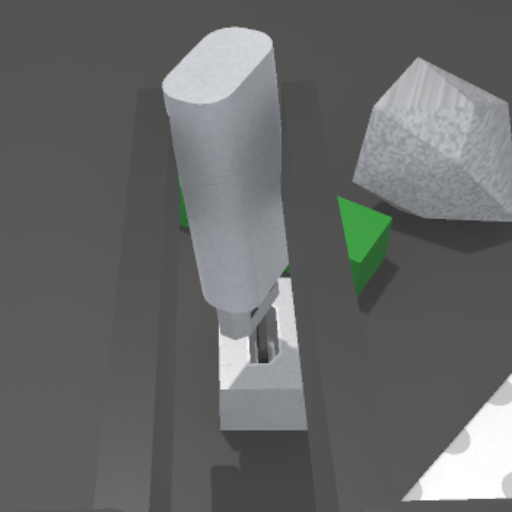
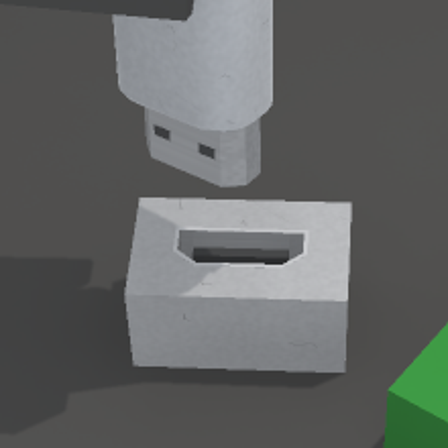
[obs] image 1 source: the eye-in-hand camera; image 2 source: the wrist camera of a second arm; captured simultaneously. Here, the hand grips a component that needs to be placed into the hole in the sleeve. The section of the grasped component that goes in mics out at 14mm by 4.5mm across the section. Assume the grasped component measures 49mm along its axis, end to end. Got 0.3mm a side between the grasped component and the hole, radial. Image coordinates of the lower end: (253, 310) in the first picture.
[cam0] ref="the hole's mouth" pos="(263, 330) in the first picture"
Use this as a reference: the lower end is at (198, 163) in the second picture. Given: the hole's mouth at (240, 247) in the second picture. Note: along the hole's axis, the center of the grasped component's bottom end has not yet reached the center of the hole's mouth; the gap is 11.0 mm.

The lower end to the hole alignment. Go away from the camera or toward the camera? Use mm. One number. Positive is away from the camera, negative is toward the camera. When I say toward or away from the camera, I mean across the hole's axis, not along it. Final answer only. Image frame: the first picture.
5
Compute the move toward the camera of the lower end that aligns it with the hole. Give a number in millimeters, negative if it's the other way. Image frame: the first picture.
-5
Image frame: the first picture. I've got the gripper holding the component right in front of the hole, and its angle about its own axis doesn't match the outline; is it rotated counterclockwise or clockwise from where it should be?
It's rotated 32° clockwise from where it should be.
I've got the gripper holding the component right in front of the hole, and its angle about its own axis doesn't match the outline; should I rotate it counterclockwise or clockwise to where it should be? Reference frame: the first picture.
Rotate it 32° counterclockwise.
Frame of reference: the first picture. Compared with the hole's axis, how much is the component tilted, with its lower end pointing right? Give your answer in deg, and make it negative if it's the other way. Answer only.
7
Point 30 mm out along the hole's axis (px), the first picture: (269, 208)
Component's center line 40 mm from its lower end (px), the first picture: (226, 121)
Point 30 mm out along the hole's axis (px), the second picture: (231, 40)
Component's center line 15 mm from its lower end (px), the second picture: (193, 47)
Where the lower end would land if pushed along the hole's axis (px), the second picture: (202, 233)
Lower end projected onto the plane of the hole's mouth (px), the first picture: (252, 351)
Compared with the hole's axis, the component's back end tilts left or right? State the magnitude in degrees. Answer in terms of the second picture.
Right, 1 deg
